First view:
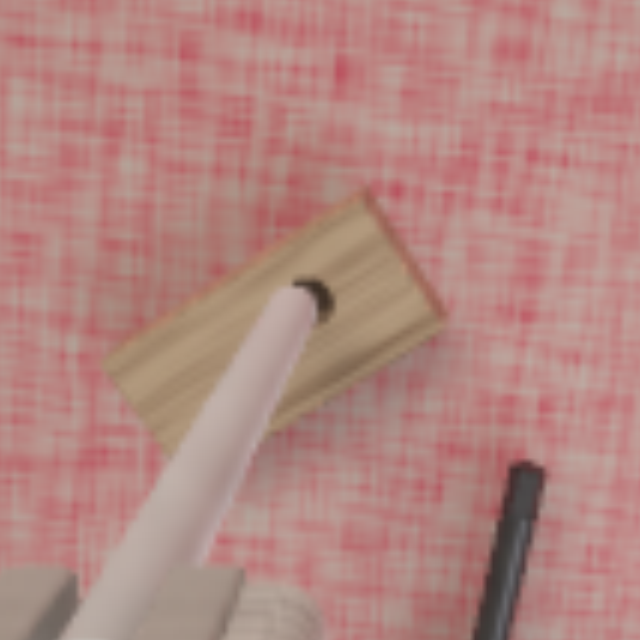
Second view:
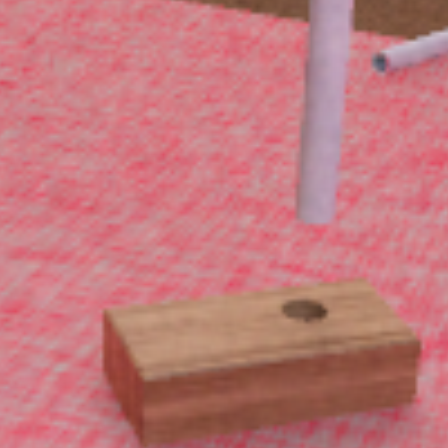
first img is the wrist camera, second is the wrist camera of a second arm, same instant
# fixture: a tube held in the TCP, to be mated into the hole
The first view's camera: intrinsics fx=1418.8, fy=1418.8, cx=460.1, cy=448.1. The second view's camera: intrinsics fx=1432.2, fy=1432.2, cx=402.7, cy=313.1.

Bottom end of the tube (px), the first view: (293, 309)
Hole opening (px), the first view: (307, 304)
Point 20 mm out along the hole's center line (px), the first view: (294, 329)
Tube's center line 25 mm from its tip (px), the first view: (273, 345)
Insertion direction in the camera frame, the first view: [0.01, -0.33, 0.95]
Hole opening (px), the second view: (304, 309)
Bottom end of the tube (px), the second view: (314, 216)
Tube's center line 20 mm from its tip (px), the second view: (321, 129)
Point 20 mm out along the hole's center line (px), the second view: (311, 227)
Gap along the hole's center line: 20.8 mm
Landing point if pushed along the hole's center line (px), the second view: (307, 301)
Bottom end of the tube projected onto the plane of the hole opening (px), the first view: (306, 284)

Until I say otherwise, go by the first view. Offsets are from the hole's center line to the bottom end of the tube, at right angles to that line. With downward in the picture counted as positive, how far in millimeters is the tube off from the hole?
-3.9 mm

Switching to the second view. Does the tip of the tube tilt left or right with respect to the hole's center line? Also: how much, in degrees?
0°
